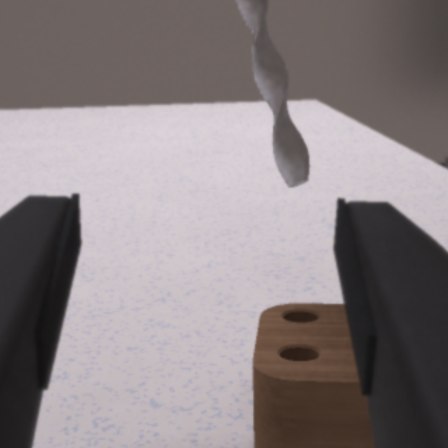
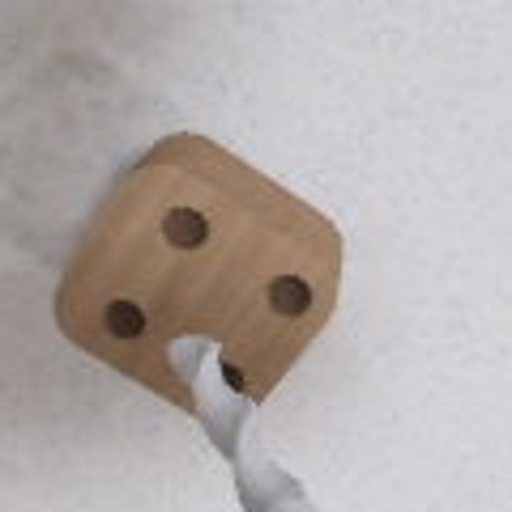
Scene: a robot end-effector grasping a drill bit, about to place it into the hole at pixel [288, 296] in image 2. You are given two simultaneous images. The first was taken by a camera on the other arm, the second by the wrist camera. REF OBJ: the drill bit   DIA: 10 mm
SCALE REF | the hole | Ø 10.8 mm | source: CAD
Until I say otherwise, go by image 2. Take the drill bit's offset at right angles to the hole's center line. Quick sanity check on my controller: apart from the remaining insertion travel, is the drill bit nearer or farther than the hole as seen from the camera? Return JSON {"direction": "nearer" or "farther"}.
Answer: {"direction": "nearer"}
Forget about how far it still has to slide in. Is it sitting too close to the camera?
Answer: Yes
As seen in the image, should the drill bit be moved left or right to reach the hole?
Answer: Right
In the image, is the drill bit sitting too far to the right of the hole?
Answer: No
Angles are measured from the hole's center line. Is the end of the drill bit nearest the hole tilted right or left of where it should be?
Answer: left
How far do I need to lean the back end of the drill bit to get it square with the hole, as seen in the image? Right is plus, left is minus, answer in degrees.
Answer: -22.2°
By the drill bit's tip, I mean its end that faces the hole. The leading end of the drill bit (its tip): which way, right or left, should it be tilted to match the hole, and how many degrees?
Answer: Right, 22.2°
